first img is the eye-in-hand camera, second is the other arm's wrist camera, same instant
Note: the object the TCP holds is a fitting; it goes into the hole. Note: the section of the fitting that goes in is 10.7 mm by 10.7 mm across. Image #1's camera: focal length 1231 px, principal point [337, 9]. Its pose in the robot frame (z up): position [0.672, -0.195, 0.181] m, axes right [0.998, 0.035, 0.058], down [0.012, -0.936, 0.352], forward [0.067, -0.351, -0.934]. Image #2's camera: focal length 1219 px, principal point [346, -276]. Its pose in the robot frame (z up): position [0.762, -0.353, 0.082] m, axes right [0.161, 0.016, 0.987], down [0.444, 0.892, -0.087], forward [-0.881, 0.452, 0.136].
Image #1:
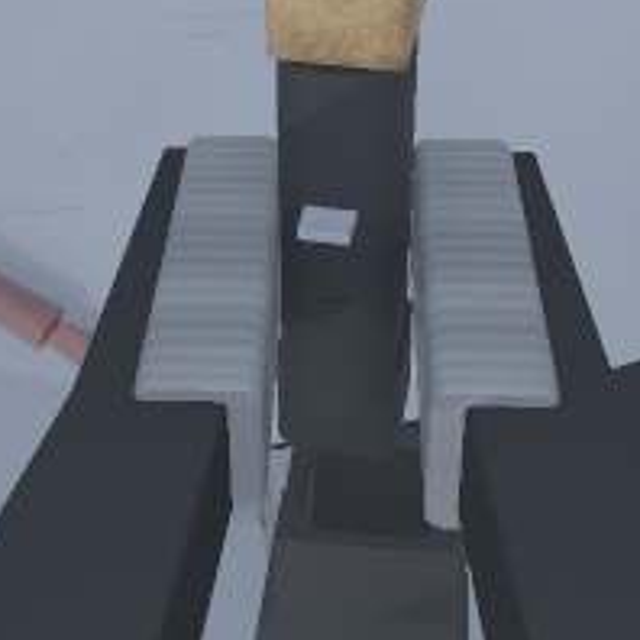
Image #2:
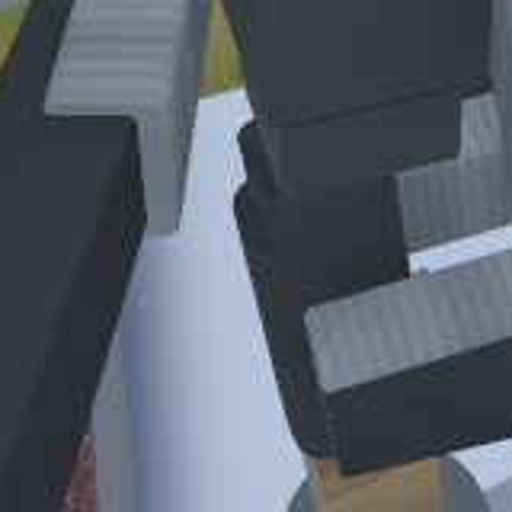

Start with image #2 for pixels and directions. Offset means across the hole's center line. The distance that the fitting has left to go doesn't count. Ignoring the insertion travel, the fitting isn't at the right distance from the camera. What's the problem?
It's too far from the camera.

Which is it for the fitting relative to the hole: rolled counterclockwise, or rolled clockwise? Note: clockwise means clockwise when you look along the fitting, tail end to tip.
Clockwise

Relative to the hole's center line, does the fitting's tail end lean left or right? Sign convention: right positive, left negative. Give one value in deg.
7.0

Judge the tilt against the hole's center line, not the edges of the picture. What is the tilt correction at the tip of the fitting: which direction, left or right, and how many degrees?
Right, 7.0°

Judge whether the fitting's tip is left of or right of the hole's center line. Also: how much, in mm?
Left, 4 mm

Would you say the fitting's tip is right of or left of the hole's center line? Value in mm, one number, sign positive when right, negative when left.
-4

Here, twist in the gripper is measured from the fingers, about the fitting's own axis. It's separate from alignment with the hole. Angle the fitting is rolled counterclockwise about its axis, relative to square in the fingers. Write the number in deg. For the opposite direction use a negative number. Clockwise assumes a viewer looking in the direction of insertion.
-9.8

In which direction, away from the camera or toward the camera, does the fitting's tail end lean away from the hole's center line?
Away

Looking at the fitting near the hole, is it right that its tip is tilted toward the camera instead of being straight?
Yes
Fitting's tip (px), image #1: [345, 409]
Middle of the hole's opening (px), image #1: [372, 483]
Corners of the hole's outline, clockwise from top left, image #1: [315, 436], [436, 446], [435, 535], [302, 523]
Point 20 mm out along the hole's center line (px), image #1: [382, 290]
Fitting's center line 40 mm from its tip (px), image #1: [350, 18]
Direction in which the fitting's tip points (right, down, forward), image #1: [-0.01, 0.89, 0.46]
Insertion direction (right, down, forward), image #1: [-0.03, 0.94, 0.34]
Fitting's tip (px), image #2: [304, 143]
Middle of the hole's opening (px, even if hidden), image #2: [344, 113]
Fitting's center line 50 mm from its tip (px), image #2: [367, 452]
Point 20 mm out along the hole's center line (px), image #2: [345, 271]
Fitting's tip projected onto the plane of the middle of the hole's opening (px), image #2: [303, 98]
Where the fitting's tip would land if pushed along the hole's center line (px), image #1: [343, 458]

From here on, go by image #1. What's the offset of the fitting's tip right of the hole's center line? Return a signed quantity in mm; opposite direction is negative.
-3

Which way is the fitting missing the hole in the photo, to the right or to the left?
It's missing it to the left.
